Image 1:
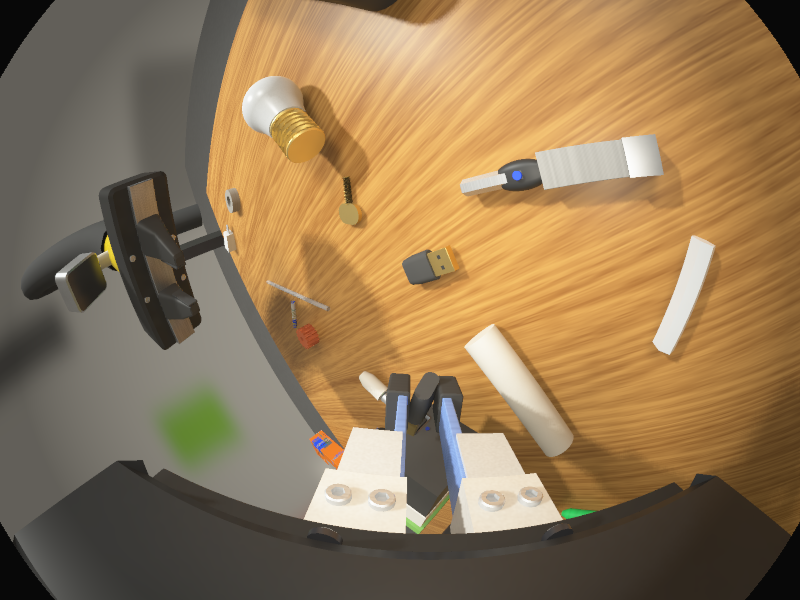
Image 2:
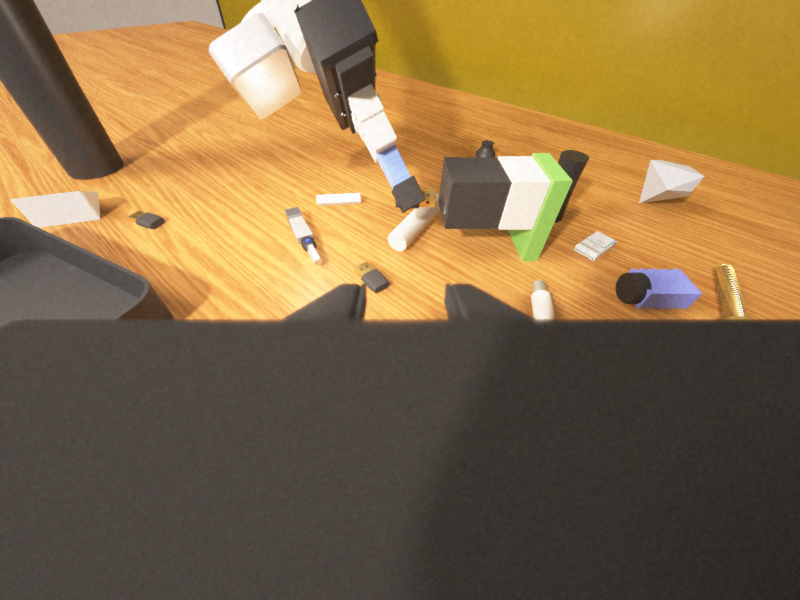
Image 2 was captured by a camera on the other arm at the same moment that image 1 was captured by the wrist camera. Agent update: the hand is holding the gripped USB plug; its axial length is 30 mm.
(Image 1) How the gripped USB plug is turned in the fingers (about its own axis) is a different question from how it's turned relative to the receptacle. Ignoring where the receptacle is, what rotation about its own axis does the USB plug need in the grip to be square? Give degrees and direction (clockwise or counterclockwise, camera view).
23° counterclockwise
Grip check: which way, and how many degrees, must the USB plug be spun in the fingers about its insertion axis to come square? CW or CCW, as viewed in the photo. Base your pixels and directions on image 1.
CCW 23°
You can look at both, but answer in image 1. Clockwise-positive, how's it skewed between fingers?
+23°
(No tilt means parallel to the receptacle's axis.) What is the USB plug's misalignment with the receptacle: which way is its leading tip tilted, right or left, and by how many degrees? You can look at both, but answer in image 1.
Left, 4 degrees
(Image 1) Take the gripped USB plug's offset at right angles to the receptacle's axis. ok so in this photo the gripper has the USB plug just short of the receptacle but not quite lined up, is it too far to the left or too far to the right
too far to the left
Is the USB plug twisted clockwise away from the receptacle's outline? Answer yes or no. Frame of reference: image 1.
No
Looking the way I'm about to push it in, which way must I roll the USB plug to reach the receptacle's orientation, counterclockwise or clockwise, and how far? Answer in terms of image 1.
Clockwise, 14°.
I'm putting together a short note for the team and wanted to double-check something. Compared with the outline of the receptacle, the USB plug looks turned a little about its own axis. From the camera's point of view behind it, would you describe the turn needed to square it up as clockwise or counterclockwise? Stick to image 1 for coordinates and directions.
Clockwise
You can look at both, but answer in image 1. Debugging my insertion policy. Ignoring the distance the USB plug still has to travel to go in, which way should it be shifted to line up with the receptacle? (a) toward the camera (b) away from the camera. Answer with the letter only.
b
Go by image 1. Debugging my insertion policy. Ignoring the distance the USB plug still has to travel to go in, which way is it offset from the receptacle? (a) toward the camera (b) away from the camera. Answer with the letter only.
a
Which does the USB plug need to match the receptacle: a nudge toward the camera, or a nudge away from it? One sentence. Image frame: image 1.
It needs a nudge away from the camera.
